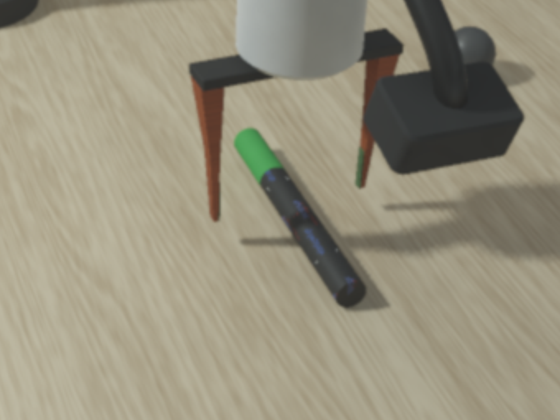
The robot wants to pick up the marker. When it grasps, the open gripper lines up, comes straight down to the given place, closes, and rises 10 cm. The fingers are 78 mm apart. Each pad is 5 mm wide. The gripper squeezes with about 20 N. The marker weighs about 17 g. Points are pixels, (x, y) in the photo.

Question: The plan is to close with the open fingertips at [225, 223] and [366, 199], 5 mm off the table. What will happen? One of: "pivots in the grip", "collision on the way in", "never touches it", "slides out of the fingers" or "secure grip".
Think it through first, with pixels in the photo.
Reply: Way in: clear.
The fingers overlap it by 11 mm from their tips.
Width at the pads: 15 mm
Once gripped, the pads press on it head-on.
Weight: about 17 g
Center of mass: [295, 211], 3 mm horizontally from the middle of where it's gripped
The pads can hold that.
Answer: secure grip
